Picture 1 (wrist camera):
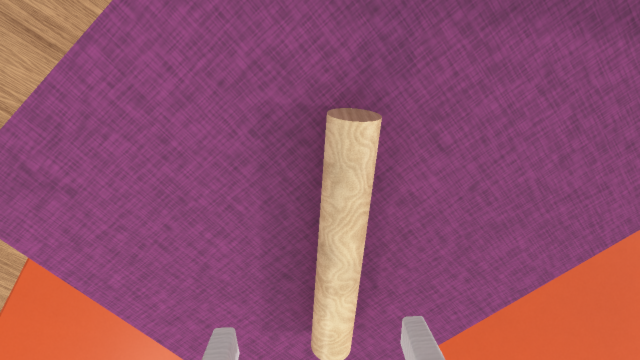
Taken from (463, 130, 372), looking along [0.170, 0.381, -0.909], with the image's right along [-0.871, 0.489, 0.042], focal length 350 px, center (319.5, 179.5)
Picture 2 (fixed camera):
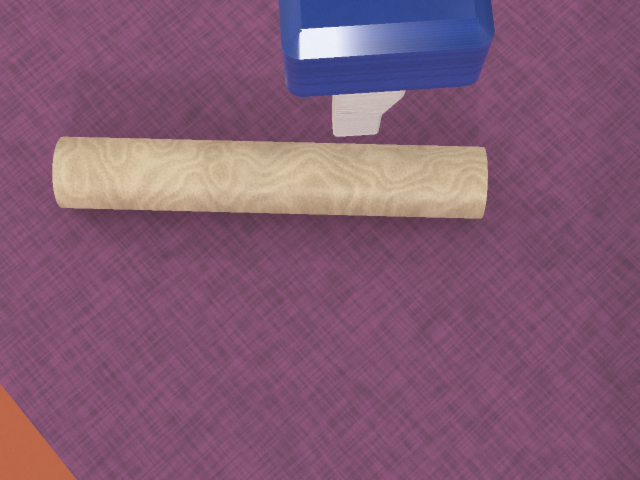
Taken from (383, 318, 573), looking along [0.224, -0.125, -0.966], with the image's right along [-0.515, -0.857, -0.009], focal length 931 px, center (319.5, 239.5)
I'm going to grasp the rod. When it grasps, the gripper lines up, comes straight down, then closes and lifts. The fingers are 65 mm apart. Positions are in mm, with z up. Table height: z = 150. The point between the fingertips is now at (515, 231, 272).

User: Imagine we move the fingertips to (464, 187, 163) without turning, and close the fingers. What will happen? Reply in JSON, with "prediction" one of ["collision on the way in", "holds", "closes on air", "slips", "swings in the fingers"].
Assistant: {"prediction": "holds"}

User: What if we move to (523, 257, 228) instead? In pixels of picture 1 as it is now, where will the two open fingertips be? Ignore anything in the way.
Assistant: (266, 309) and (386, 302)

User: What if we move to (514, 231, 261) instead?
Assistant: (244, 319) and (398, 310)

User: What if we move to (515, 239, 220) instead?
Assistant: (263, 271) and (383, 264)

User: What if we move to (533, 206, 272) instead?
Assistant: (158, 319) and (331, 309)
